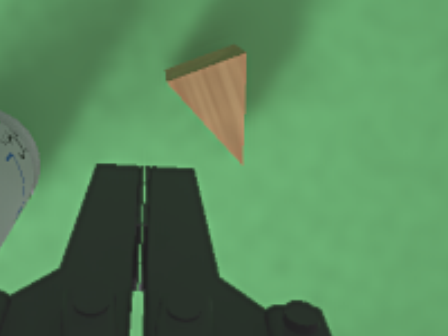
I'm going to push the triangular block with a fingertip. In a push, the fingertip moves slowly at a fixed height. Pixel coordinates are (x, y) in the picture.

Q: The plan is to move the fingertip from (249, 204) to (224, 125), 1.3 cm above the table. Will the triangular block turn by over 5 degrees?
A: No
